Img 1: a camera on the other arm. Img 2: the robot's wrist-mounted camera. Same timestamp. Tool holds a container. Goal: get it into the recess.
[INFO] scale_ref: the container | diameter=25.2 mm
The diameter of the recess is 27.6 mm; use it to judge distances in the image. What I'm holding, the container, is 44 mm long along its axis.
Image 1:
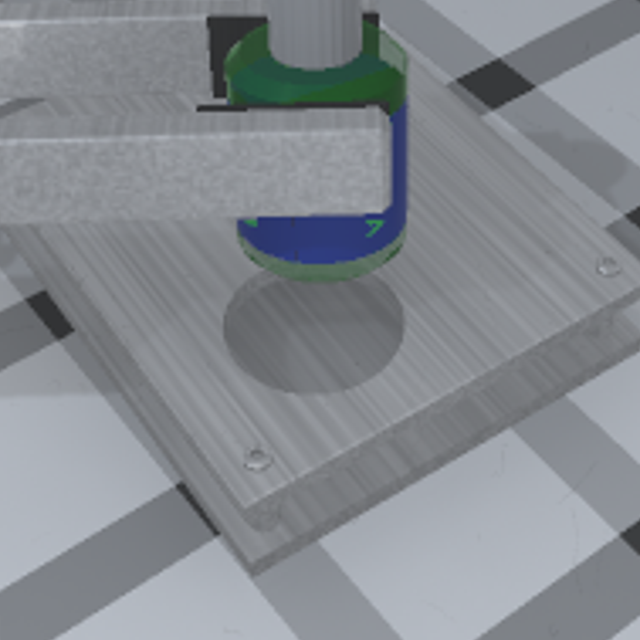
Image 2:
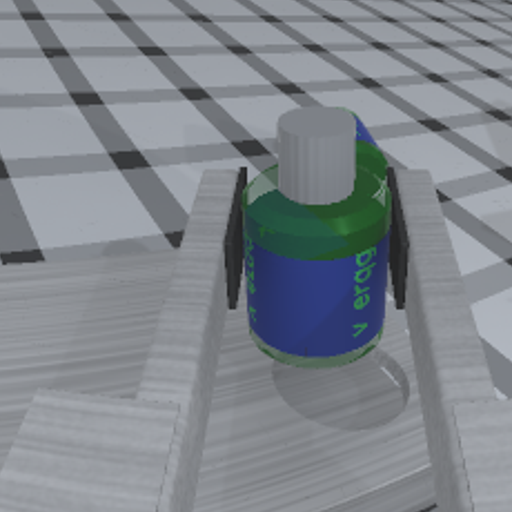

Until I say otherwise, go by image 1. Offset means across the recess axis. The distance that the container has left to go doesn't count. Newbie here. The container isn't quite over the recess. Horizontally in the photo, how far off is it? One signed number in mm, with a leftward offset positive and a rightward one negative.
-2 mm

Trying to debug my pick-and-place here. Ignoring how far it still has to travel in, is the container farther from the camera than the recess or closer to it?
Farther

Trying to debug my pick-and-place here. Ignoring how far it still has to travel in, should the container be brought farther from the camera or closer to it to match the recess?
Closer

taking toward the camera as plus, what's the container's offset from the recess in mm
-7 mm

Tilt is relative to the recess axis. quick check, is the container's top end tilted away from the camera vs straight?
yes

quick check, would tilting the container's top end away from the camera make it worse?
yes
